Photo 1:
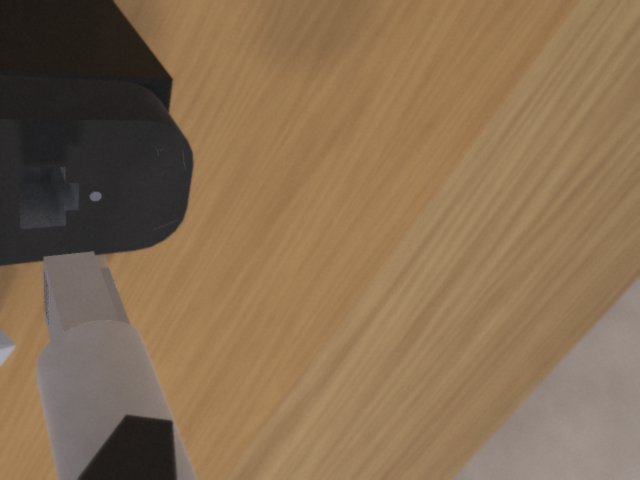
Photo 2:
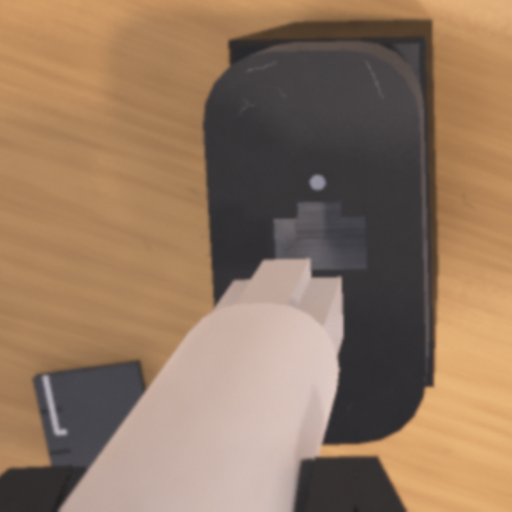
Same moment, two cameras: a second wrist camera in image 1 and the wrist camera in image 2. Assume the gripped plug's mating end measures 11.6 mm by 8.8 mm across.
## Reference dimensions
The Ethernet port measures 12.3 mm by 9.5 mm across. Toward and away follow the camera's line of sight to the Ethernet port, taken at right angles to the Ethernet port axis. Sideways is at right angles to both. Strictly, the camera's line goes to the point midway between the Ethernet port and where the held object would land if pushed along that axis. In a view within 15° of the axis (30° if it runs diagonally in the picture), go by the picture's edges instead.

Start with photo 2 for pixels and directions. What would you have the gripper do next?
It's lined up and straight, so guide it straight in.
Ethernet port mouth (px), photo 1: (42,198)
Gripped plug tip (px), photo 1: (68,283)
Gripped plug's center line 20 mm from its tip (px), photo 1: (99,388)
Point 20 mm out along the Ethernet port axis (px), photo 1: (64,271)
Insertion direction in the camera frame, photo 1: [-0.48, -0.60, 0.64]
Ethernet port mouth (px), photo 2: (320,243)
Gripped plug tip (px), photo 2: (289,306)
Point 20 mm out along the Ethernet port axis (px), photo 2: (295,296)
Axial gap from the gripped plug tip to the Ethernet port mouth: 23 mm
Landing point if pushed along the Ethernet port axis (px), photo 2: (320,243)
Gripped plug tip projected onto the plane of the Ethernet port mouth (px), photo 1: (42,198)
